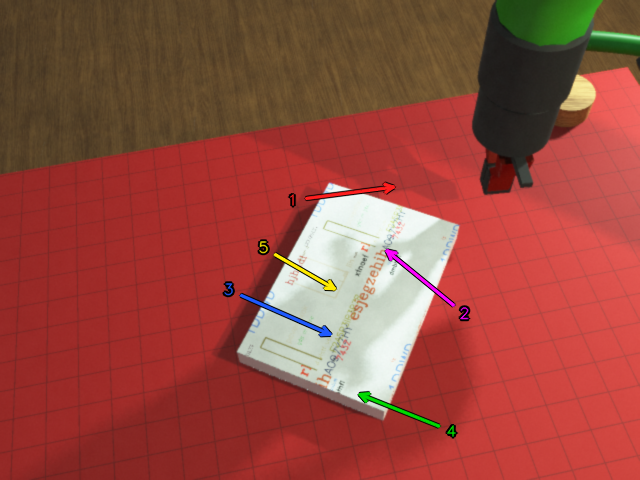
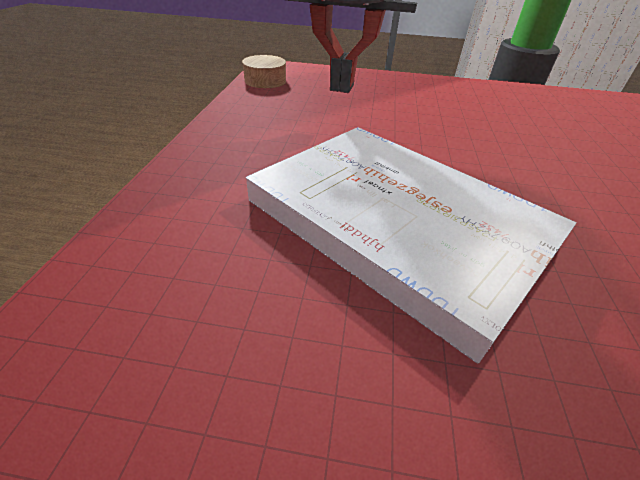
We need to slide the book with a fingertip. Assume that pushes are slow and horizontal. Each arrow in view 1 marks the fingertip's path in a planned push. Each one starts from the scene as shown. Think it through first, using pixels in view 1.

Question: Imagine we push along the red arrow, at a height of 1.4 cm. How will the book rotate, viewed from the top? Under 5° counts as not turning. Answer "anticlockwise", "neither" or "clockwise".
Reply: Center of mass: [353, 291]
Path: [306, 198] to [393, 187]
Looking along the push, its line passes 10.2 cm left of the center of mass.
Pushing on the left turns it clockwise.
Answer: clockwise

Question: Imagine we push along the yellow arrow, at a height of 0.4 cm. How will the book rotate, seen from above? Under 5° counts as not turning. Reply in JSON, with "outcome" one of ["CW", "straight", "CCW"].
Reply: Center of mass: [353, 291]
Path: [275, 254] to [334, 288]
Looking along the push, its line passes 0.4 cm right of the center of mass.
That leaves almost no lever to turn it.
Answer: {"outcome": "straight"}
